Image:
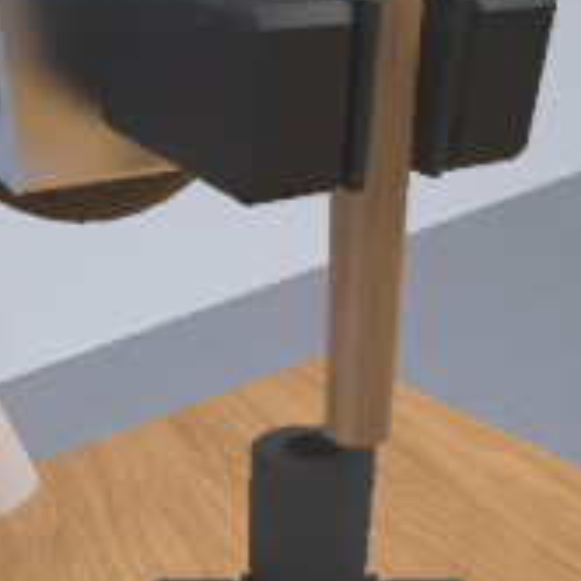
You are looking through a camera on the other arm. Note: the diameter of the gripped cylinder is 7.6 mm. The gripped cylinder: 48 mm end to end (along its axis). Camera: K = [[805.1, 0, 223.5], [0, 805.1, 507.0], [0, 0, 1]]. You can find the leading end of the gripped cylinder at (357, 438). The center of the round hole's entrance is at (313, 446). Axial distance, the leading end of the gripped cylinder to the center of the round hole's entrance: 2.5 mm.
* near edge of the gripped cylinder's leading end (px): (356, 449)
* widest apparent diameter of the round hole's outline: 65 px
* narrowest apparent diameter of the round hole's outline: 25 px
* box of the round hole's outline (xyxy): [280, 434, 345, 459]
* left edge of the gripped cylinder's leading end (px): (332, 437)
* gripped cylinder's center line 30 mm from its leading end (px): (370, 160)
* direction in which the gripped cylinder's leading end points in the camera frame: [0.04, 0.85, 0.53]
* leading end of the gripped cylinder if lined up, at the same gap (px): (314, 426)
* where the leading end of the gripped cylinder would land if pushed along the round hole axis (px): (355, 458)
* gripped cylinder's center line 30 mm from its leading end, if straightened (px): (379, 157)
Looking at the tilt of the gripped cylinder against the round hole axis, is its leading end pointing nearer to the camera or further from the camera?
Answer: further
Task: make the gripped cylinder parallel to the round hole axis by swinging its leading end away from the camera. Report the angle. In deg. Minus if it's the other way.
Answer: -5
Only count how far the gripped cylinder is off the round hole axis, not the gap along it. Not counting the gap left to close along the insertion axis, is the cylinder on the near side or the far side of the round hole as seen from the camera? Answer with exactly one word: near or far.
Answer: near
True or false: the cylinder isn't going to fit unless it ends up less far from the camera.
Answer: False
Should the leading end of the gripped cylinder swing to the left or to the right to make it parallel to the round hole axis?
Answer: left
